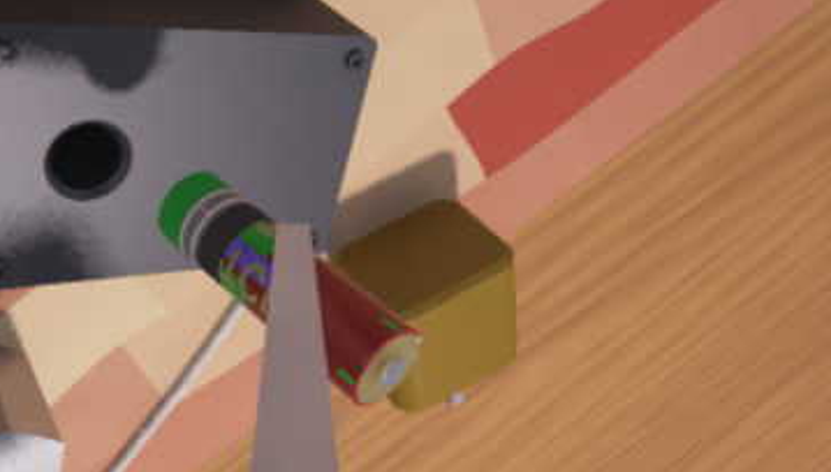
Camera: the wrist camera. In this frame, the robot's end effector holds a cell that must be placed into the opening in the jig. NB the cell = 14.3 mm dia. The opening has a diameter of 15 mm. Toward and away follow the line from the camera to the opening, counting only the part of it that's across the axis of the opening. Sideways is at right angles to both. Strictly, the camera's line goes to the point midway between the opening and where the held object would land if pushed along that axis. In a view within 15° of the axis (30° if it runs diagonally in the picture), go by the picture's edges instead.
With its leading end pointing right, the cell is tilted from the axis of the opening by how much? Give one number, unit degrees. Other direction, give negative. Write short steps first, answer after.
Leading end at (189, 206)
50 mm back along its center line: (388, 369)
If it were straight, that would be at (323, 383)
The difference has a component of 64.6 px right
At about 6.88 px/mm, that's 64.6 / 6.88 = 9.4 mm
Its back end leans asin(9.4 / 50) = 11° that way, so its leading end points left
=> -11
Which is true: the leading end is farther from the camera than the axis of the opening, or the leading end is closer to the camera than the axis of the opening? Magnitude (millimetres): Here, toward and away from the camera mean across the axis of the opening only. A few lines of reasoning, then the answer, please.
Leading end at (189, 206), opening at (89, 161)
Gap along the axis ≈ 31.9 mm
Pushed straight in, it lands at (130, 127)
Its miss has a component of 5.2 px closer to the camera
Scale that way ≈ 4.29 px/mm
Offset = 5.2 / 4.29 = 1.2 mm
=> closer, 1.2 mm
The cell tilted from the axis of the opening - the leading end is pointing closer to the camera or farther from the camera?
closer
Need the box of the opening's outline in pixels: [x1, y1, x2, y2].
[52, 127, 124, 193]
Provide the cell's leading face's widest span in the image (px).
80 px
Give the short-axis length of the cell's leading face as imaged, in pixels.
52 px
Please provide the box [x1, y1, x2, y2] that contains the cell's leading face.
[156, 170, 221, 240]
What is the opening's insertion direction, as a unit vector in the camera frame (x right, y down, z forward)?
[-0.46, -0.56, 0.69]
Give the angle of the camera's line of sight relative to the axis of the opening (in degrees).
33°
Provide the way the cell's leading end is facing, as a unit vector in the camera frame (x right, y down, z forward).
[-0.66, -0.53, 0.54]
